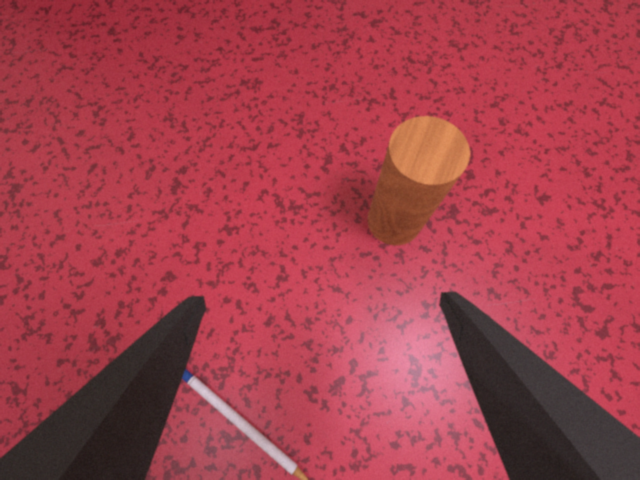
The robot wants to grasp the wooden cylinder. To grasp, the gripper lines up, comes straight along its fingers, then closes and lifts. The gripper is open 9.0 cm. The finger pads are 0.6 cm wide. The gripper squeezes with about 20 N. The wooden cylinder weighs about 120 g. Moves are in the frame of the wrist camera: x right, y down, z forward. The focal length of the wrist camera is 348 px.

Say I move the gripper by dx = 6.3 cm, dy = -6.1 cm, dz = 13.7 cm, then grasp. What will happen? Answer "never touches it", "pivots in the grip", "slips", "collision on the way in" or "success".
success
